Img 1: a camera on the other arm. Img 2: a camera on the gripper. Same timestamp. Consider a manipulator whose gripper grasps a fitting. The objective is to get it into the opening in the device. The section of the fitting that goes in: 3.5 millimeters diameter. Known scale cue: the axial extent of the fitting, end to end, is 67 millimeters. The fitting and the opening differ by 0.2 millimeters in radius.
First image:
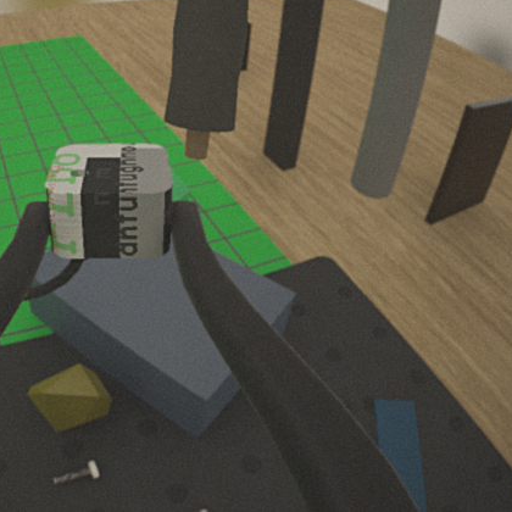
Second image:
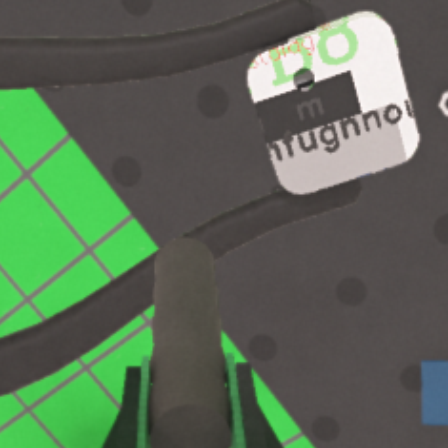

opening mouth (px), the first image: (79, 172)
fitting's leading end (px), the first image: (195, 156)
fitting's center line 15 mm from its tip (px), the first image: (207, 58)
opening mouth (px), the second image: (303, 79)
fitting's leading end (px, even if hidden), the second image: (184, 257)
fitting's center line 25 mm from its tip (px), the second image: (186, 309)
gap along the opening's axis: 15.8 mm
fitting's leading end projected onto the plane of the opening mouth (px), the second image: (194, 234)
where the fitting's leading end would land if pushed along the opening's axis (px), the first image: (189, 243)
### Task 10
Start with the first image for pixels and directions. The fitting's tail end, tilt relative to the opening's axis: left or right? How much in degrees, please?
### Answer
5° right
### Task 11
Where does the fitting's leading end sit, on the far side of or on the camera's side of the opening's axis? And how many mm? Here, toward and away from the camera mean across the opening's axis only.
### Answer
28.8 mm to the camera's side
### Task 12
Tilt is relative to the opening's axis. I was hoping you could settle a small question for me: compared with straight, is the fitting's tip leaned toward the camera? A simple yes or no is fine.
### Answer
Yes
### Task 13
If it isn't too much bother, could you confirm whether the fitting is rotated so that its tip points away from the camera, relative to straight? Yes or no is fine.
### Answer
No
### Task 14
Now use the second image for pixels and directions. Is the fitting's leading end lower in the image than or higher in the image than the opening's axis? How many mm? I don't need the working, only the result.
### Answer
29.2 mm lower
